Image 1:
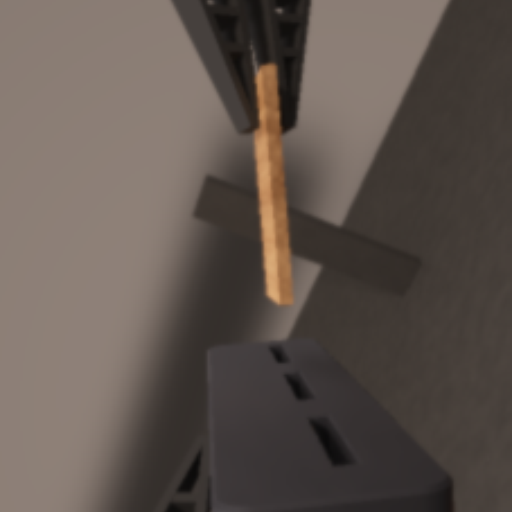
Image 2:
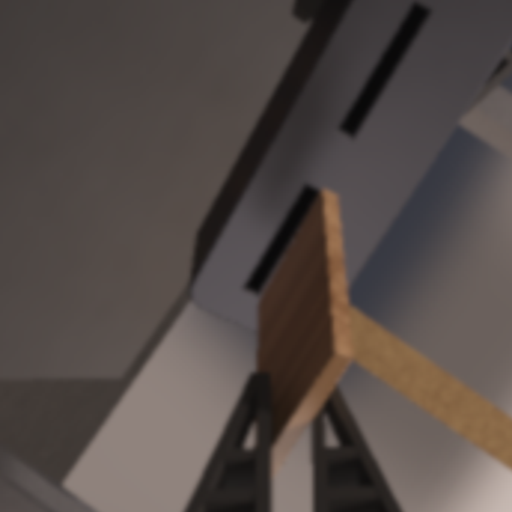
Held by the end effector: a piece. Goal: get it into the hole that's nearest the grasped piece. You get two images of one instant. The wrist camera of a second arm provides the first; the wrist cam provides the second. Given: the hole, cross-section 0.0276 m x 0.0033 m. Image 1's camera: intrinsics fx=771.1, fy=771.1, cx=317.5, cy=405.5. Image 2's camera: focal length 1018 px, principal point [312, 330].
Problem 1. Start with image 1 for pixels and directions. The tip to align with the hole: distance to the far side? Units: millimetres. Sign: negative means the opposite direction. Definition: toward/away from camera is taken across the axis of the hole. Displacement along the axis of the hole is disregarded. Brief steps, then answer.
Image 1: tip at [279, 299], hole at [279, 353]
Image 2: tip at [296, 249], hole at [280, 242]
Let g be the gap along the axis, d the offset away from image 1's camera, and s the offset to the right in image 1
s ≈ 0.9 mm
In image 1 it looks 12.6 mm out along the axis: 0.99 g + 0.16 d = 12.6
In image 2 it looks 1.4 mm out along the axis: 0.5 g + 0.73 d - 0.46 s = 1.4
Solving: g = 13.9 mm, d = -7.0 mm
Answer: 7.0
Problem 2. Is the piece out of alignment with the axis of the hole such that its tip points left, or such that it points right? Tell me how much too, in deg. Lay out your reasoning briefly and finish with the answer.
Tip at [279, 299]
30 mm back along its center line: [269, 168]
If it were straight, that would be at [269, 168]
The difference has a component of 0.0 px right
At about 4.37 px/mm, that's 0.0 / 4.37 = 0.0 mm
Its rear end leans asin(0.0 / 30) = 0° that way
Answer: 0°
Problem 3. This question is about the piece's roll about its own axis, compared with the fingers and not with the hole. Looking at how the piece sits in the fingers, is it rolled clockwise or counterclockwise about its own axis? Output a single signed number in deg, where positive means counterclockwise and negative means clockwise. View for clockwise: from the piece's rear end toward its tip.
-27
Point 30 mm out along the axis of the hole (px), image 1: [270, 231]
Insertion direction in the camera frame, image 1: [0.07, 0.97, 0.23]
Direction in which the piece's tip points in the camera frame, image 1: [0.07, 0.97, 0.23]
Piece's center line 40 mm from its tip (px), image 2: [299, 380]
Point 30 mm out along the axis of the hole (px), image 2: [280, 326]
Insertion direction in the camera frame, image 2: [-0.03, -0.58, 0.82]
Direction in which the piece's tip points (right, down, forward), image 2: [-0.03, -0.58, 0.82]
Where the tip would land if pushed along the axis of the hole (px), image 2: [295, 213]
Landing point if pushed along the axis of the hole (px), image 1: [284, 357]
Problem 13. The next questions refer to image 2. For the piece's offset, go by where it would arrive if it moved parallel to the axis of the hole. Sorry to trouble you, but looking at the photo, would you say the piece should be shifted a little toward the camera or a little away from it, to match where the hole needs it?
away
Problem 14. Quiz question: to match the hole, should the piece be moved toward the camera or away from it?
Away from it
